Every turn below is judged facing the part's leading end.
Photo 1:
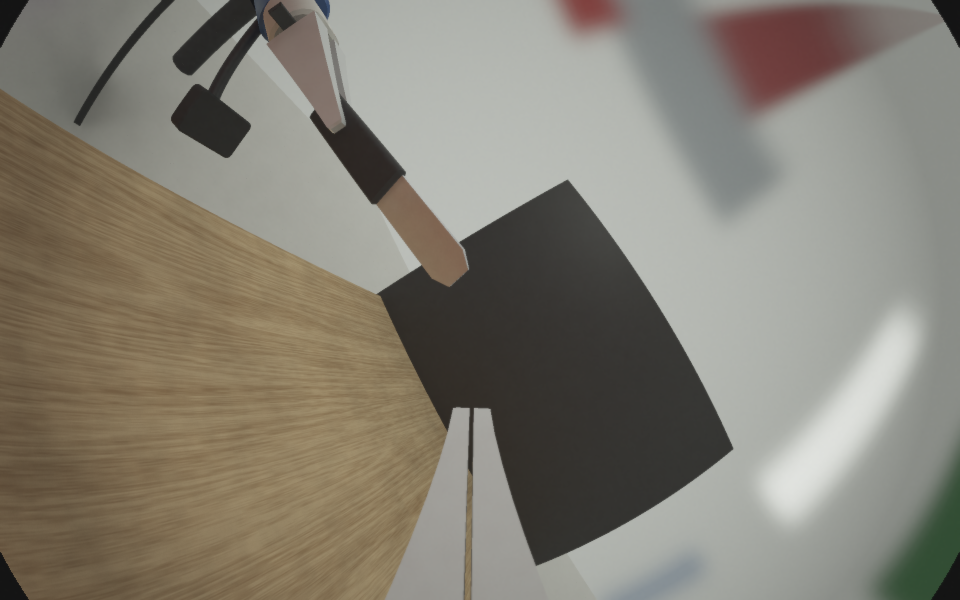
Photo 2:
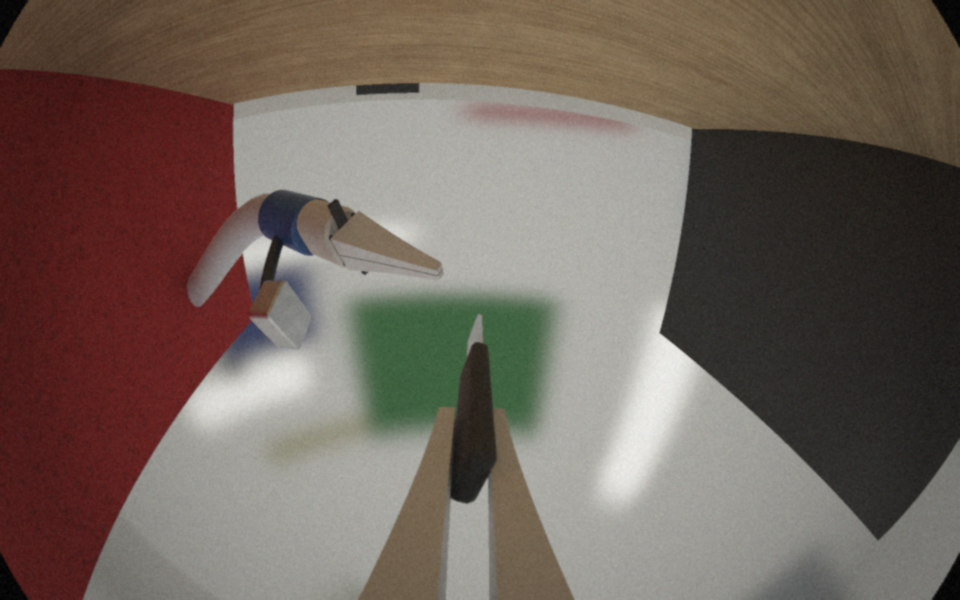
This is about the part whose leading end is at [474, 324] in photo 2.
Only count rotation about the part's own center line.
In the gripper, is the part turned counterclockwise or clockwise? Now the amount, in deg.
counterclockwise, 18°
